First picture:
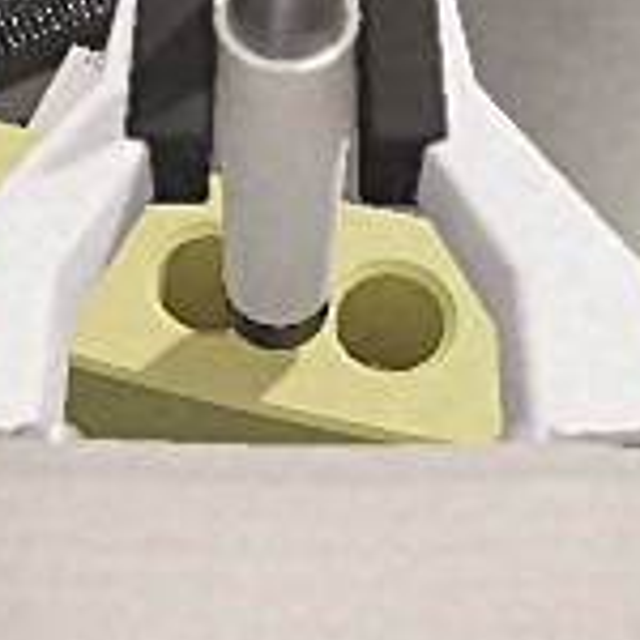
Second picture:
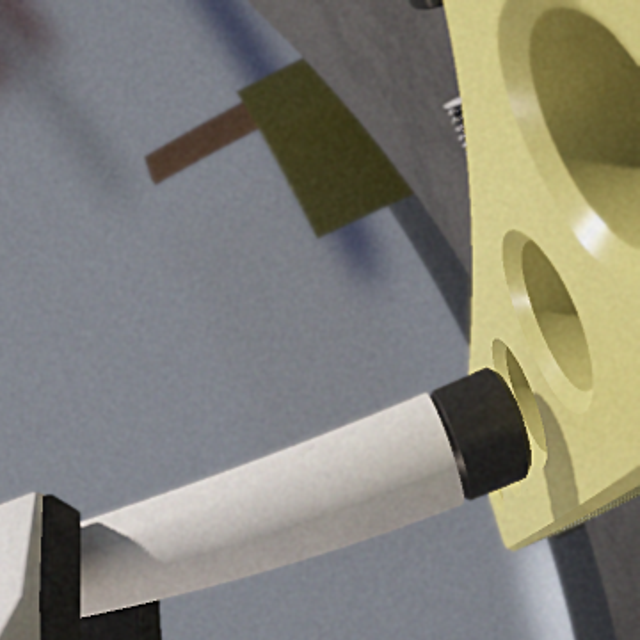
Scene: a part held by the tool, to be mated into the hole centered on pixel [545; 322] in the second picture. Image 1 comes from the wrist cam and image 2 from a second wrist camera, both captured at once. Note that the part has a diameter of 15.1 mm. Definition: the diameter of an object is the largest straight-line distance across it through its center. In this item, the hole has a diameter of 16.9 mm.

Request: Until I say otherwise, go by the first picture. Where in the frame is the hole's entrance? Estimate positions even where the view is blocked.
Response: [390, 317]
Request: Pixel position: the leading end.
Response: [277, 307]
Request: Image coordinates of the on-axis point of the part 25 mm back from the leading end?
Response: [280, 227]
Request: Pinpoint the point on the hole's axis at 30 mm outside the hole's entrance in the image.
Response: [409, 223]
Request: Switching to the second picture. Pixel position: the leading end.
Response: [512, 420]
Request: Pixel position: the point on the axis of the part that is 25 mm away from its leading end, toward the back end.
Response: [342, 488]
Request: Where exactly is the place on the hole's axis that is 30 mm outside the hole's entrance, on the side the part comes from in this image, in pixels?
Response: [302, 426]
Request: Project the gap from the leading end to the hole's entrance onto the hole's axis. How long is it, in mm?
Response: 4.7 mm
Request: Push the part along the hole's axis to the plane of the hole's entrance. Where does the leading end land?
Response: [542, 406]
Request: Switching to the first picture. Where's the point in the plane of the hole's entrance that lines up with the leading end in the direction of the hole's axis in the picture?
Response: [277, 320]
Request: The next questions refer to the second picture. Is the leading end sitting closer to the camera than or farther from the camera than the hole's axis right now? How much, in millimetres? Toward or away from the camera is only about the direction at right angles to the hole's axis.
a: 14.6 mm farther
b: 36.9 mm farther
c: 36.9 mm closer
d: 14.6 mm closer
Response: a
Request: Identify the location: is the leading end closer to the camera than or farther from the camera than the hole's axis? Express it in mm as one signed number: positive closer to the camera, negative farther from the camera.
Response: -14.6
